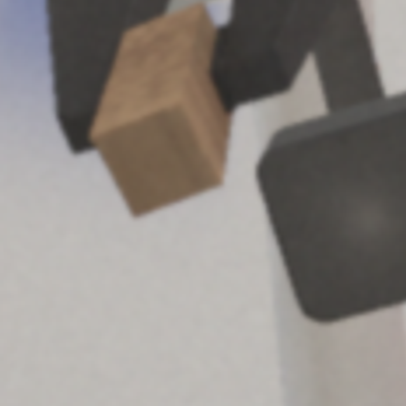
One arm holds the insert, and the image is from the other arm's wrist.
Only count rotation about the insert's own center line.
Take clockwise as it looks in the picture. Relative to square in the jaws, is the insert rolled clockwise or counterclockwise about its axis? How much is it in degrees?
5° counterclockwise
